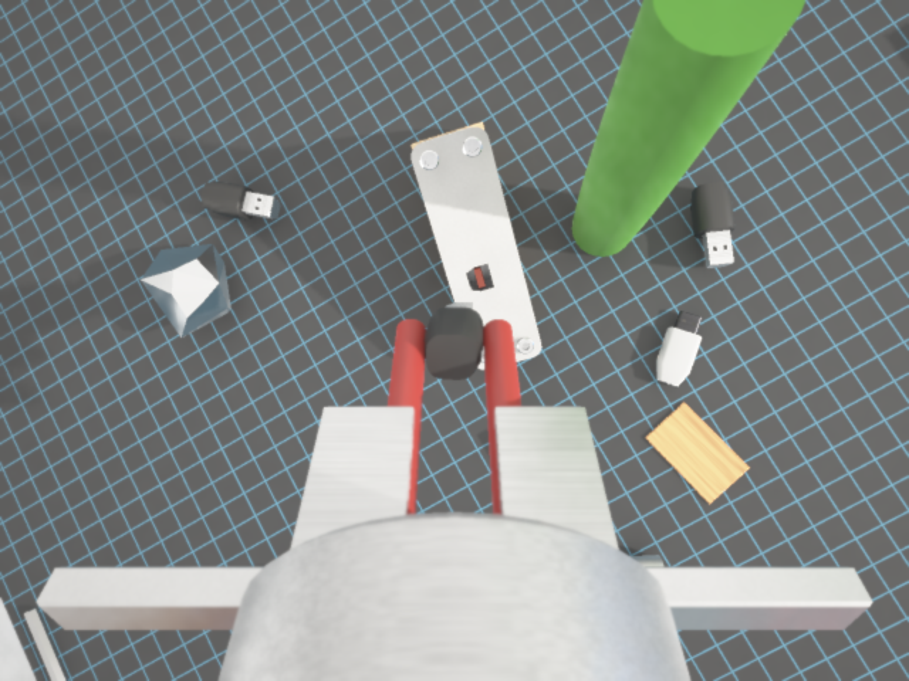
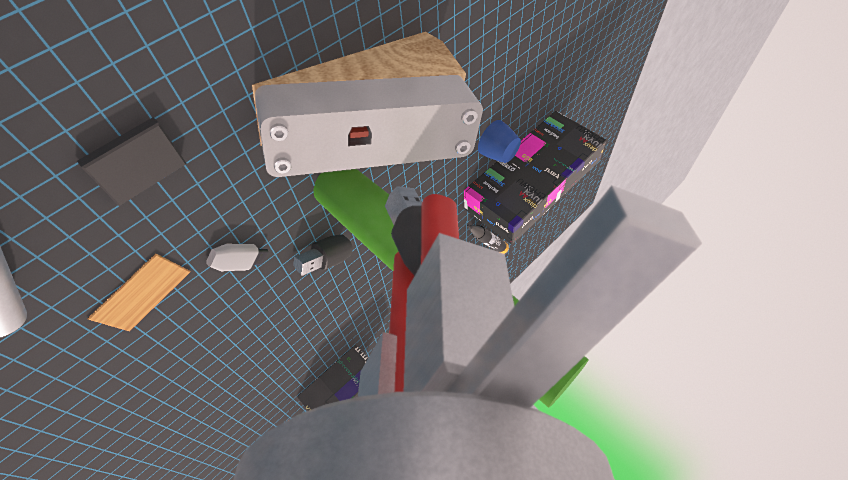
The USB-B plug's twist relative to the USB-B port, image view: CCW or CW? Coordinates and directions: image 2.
CW

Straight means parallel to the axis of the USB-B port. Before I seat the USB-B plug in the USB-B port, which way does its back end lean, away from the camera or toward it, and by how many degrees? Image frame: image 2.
Toward the camera, by 3 degrees.

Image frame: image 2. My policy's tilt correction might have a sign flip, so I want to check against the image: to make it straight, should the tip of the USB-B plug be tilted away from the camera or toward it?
The tip should be tilted toward the camera.

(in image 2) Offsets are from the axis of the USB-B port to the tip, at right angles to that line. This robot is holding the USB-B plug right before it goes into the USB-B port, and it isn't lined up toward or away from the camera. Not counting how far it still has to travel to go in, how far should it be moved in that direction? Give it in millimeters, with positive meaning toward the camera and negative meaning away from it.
-5.4 mm

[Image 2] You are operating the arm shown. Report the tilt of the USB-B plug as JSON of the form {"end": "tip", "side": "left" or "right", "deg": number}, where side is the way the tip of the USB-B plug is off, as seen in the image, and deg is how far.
{"end": "tip", "side": "left", "deg": 3}

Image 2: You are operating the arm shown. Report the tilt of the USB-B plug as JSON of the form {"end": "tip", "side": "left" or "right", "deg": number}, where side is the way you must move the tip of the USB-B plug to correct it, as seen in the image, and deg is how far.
{"end": "tip", "side": "right", "deg": 3}

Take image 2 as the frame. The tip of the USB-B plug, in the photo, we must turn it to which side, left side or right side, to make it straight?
right

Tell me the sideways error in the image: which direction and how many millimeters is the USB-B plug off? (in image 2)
Right, 4.6 mm

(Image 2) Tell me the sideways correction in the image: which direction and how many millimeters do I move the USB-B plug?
Left, 4.6 mm

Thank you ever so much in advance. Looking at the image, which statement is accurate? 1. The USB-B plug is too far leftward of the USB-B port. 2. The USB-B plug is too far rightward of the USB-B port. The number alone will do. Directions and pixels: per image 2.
2
